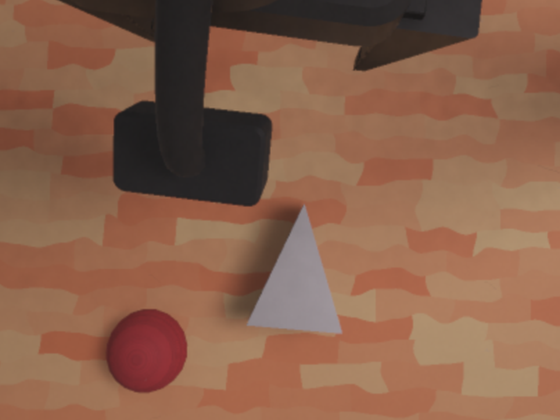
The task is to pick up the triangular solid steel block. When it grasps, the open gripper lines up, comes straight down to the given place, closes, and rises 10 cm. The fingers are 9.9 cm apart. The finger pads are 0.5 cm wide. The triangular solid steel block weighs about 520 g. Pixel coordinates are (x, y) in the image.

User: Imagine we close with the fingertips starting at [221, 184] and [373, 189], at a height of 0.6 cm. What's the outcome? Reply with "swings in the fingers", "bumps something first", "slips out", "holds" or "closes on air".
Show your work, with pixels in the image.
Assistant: Way in: clear.
Between the pads: nothing. They close 0.8 cm to the side of it.
Answer: closes on air
